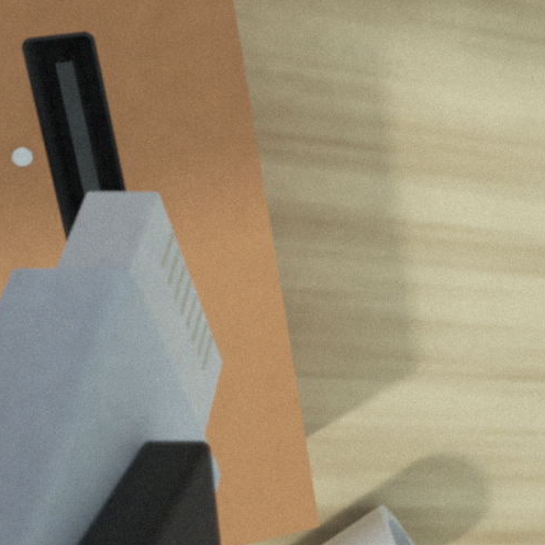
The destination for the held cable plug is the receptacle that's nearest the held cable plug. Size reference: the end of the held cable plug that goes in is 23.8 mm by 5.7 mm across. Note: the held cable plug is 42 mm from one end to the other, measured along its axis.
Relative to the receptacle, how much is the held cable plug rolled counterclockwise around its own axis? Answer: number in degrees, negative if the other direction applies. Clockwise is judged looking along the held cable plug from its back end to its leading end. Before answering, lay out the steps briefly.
Across its leading end, its midline runs from (129, 283) to (194, 283)
Matched to the receptacle, that would run from (129, 283) to (194, 283)
So it's rolled about 0°
=> 0
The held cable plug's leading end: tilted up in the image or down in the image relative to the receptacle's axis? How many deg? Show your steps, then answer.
Leading end at (161, 283)
20 mm back along its center line: (93, 497)
If it were straight, that would be at (155, 386)
The difference has a component of 123.8 px down in the image
At about 12.5 px/mm, that's 123.8 / 12.5 = 9.9 mm
Its back end leans asin(9.9 / 20) = 30° that way, so its leading end points up in the image
=> 30° up
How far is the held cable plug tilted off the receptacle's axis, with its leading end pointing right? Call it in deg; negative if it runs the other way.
15
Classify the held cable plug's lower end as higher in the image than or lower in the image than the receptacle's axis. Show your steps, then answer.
Leading end at (161, 283), receptacle at (81, 147)
Gap along the axis ≈ 31.1 mm
Pushed straight in, it lands at (168, 187)
Its miss has a component of 46.3 px down in the image
Scale that way ≈ 8.54 px/mm
Offset = 46.3 / 8.54 = 5.4 mm
=> Lower
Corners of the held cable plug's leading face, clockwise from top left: (86, 189), (159, 189), (223, 361), (163, 361)
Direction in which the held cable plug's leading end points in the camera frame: [0.00, -0.72, 0.70]
